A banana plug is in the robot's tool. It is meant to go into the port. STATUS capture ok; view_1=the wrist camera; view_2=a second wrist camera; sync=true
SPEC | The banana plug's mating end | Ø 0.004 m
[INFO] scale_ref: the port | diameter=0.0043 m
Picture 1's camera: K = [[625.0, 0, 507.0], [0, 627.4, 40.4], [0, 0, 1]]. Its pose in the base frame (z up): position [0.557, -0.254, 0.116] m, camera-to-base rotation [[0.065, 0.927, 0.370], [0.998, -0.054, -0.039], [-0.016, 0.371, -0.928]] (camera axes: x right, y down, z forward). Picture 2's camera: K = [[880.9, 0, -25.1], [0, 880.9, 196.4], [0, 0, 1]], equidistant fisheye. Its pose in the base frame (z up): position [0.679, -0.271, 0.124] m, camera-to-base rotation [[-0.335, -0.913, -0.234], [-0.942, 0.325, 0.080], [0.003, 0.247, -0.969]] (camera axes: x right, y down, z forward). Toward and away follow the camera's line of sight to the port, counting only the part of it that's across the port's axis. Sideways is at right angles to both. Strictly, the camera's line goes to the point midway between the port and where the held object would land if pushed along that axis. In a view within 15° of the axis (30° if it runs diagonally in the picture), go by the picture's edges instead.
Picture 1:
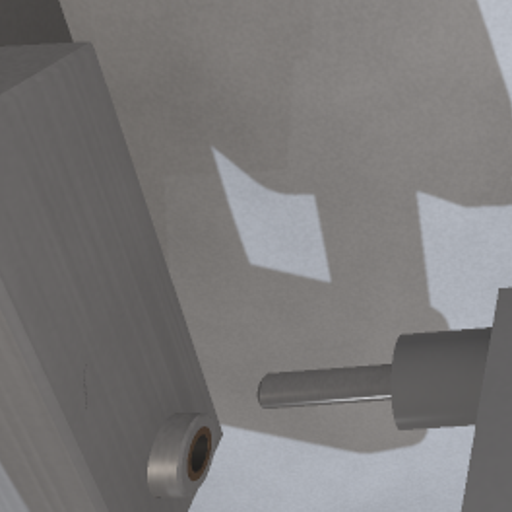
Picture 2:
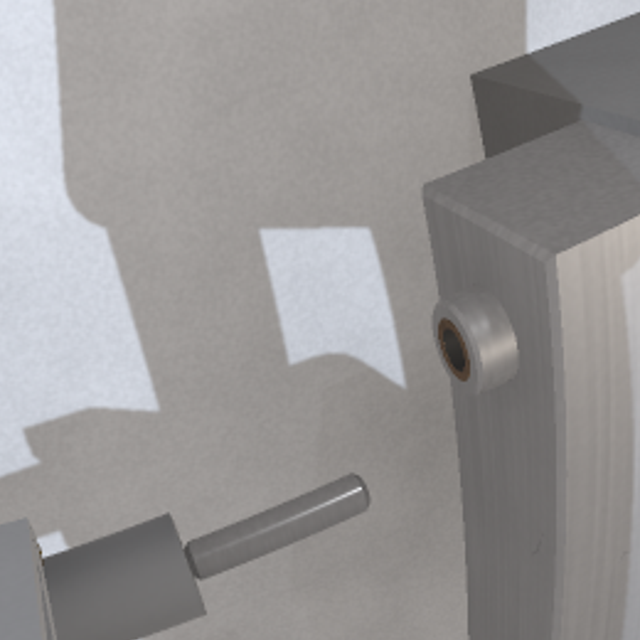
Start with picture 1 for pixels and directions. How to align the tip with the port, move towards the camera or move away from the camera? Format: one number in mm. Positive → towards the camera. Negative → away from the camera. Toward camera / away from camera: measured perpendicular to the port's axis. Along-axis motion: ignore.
-8.7
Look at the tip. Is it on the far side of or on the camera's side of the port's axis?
Camera's side
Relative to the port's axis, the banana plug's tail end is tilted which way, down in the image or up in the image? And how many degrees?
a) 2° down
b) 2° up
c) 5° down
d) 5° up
b
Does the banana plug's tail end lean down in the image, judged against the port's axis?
No
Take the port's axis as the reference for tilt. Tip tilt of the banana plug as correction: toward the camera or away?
As correction, the tip should be tilted 2° toward the camera.
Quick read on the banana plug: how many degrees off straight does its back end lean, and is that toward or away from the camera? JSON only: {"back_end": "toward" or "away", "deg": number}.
{"back_end": "toward", "deg": 2}
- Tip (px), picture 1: (262, 391)
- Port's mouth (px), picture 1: (199, 453)
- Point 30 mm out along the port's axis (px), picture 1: (421, 446)
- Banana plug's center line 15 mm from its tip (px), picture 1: (378, 382)
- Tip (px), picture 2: (364, 489)
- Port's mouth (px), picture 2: (454, 349)
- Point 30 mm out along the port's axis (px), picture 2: (146, 468)
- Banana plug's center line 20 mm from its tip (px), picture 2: (168, 570)
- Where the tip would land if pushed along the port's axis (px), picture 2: (464, 446)
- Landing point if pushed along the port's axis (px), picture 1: (178, 394)
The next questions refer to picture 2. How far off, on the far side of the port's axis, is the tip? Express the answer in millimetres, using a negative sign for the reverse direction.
+6.6
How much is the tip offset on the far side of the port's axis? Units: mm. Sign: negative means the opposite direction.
+6.6
